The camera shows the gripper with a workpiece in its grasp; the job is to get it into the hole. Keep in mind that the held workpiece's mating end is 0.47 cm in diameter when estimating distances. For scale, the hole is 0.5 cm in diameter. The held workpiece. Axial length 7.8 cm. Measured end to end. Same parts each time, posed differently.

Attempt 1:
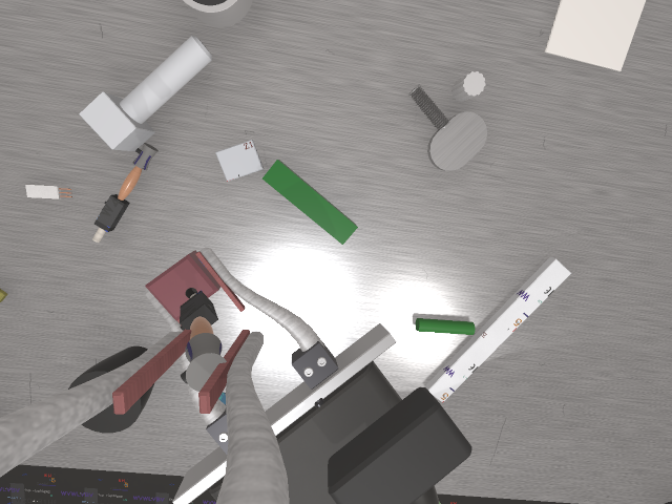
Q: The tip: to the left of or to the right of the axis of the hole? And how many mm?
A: right, 3.0 mm
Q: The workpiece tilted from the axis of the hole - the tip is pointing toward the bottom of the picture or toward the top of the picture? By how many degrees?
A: down, 1°
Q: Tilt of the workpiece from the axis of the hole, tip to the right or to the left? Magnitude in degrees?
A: left, 14°
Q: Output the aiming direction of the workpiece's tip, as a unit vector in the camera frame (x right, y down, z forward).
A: [-0.40, -0.10, 0.91]
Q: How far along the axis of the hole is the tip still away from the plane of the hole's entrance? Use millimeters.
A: 5.8 mm

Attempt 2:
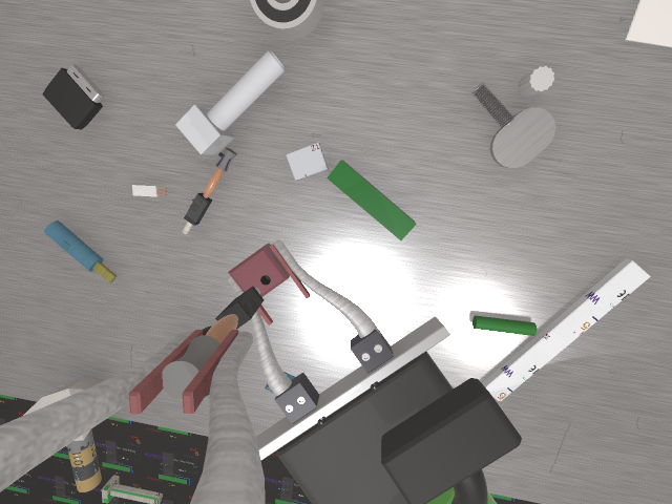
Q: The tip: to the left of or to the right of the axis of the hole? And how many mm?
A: 0.0 mm
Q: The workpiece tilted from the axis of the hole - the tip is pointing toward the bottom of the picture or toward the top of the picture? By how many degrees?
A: 0°
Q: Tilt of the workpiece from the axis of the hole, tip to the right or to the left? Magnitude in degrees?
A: 0°
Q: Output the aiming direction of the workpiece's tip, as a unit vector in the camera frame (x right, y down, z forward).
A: [-0.01, -0.15, 0.99]
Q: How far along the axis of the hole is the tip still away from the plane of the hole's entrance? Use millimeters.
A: 24.5 mm
